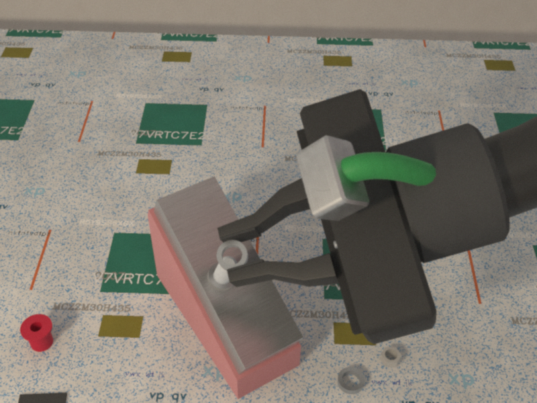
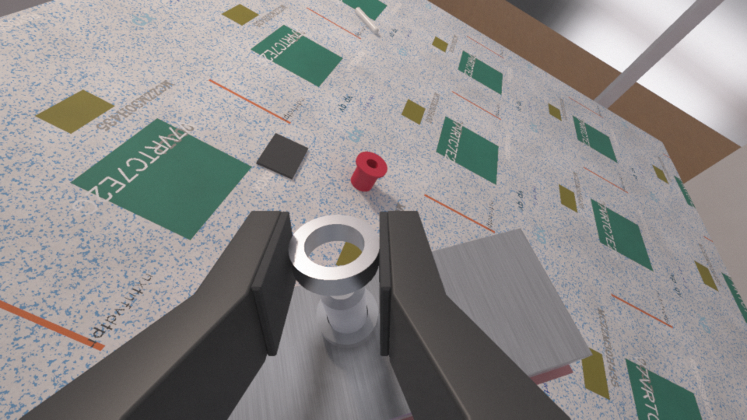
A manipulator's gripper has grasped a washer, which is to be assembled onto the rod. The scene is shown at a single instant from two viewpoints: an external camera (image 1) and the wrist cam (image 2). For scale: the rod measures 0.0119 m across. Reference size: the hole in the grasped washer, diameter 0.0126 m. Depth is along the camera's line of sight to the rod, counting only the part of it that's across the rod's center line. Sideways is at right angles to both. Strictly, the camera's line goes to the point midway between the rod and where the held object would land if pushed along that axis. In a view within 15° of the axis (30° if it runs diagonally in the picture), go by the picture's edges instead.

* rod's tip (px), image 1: (228, 264)
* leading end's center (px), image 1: (232, 257)
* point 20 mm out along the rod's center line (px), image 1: (234, 253)
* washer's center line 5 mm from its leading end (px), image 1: (231, 254)
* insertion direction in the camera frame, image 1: [-0.22, 0.39, 0.89]
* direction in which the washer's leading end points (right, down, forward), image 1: [0.08, 0.33, 0.94]
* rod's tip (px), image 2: (341, 284)
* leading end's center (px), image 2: (336, 261)
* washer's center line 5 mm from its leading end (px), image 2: (334, 245)
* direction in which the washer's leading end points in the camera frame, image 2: [0.00, 0.76, 0.65]
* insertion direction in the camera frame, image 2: [0.00, 0.53, 0.85]
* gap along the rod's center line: 13.8 mm
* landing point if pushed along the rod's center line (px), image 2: (341, 284)
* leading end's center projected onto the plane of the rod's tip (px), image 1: (229, 264)
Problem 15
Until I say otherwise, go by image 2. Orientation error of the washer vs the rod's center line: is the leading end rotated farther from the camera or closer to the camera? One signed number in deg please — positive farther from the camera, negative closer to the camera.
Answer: -17
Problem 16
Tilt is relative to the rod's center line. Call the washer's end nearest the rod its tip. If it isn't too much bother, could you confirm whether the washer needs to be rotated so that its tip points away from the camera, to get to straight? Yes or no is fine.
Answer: Yes
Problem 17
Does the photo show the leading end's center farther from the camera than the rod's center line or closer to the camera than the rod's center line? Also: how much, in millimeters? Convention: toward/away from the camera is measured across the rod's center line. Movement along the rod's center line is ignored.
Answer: closer, 0.1 mm
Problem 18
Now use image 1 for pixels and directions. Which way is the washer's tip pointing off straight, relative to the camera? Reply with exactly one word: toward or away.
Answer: away
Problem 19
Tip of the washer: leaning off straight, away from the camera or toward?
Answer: Away
